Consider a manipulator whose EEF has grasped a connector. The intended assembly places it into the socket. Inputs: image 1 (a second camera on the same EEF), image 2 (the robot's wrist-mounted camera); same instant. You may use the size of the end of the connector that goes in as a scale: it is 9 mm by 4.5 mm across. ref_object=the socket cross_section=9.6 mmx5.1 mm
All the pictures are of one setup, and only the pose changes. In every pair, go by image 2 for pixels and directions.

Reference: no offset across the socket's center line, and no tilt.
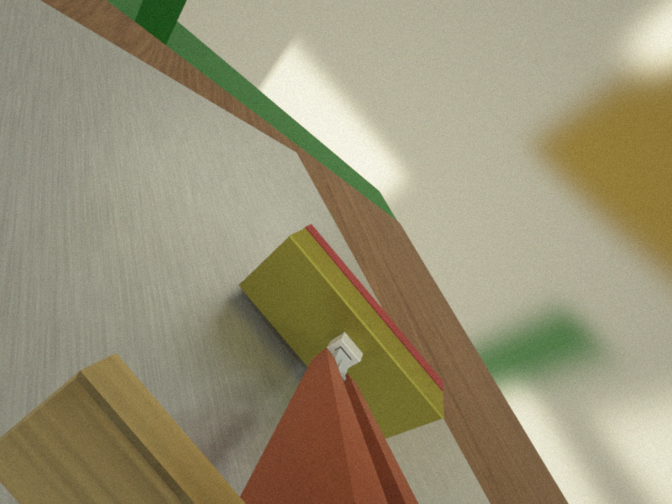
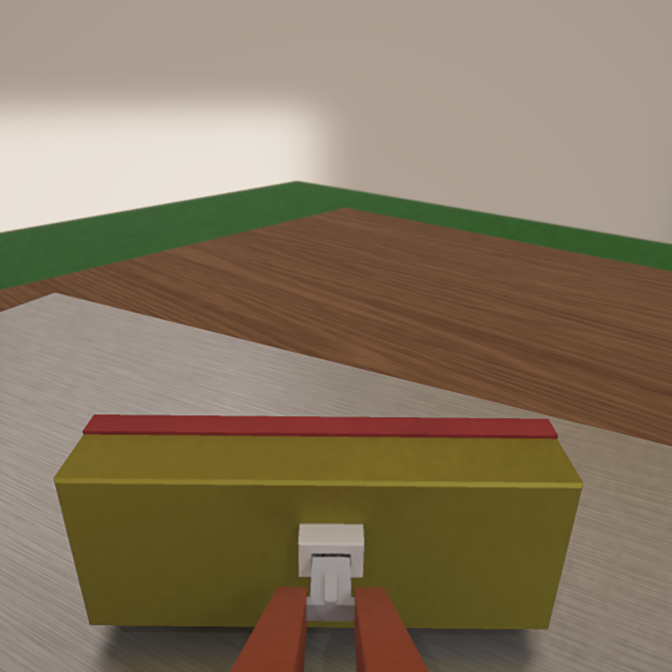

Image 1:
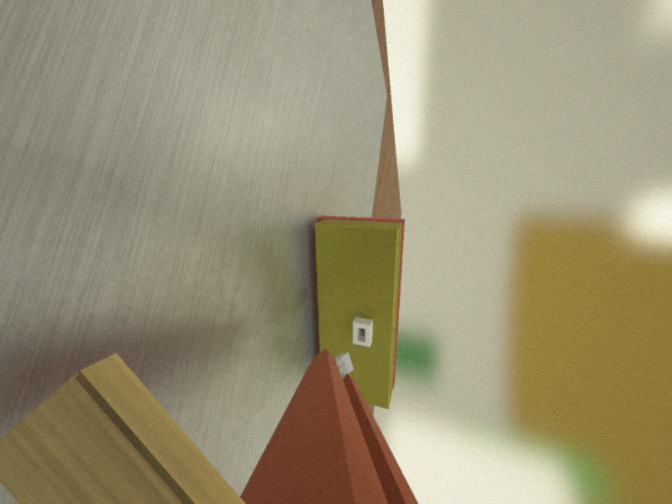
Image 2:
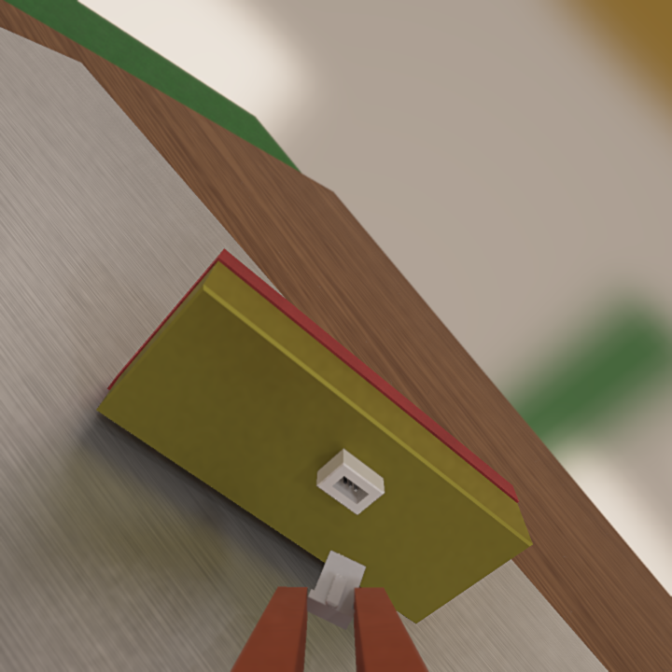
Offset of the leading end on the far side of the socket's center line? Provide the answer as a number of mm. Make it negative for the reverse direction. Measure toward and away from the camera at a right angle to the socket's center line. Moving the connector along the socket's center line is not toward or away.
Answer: -0.5

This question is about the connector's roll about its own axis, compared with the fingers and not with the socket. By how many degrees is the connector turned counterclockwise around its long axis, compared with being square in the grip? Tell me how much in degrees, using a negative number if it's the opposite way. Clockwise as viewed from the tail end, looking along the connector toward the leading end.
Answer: -15.5

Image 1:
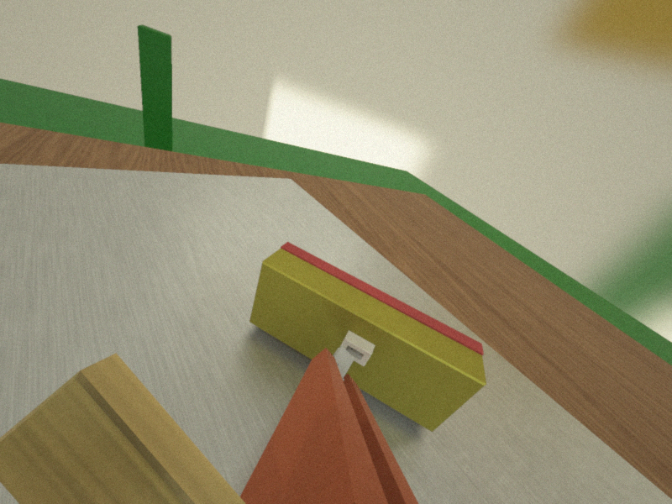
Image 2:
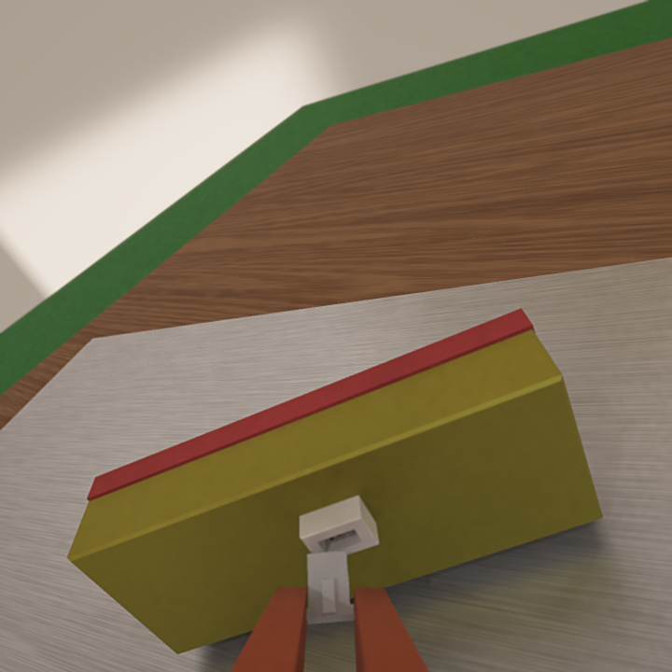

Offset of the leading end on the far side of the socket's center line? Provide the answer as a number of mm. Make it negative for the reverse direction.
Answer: 1.9

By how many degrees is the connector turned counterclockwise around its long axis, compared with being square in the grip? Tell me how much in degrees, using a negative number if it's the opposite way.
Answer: 4.7

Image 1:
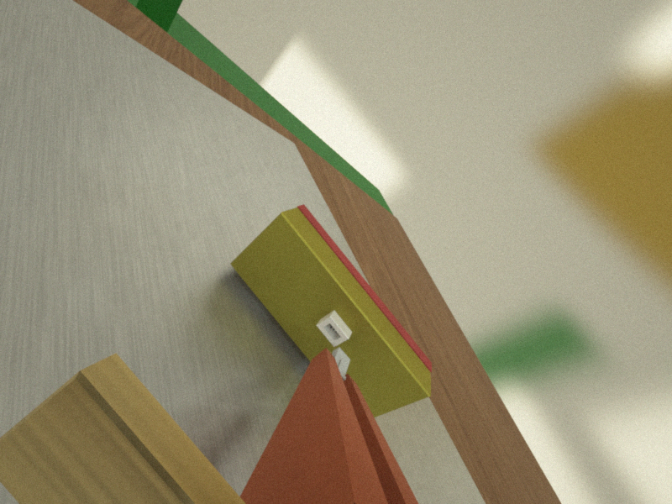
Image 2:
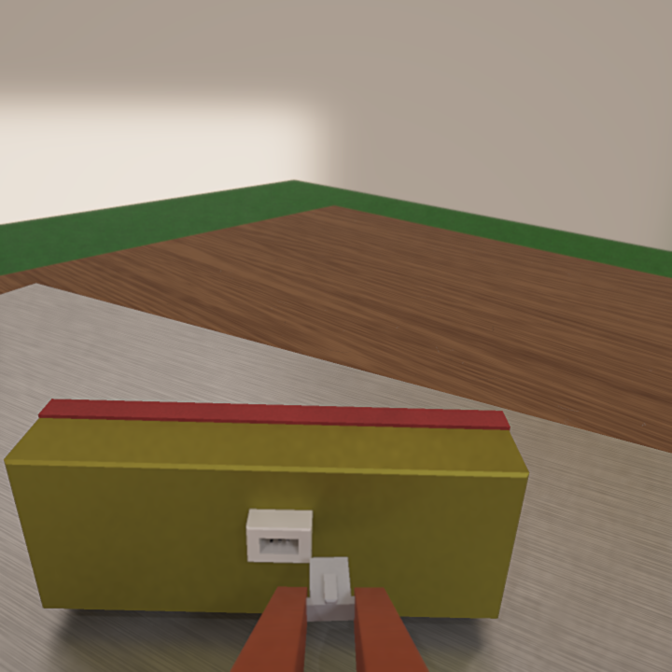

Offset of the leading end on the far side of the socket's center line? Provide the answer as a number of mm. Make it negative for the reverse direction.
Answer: 1.5

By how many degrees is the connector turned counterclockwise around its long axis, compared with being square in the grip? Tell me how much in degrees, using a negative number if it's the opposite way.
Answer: -0.4
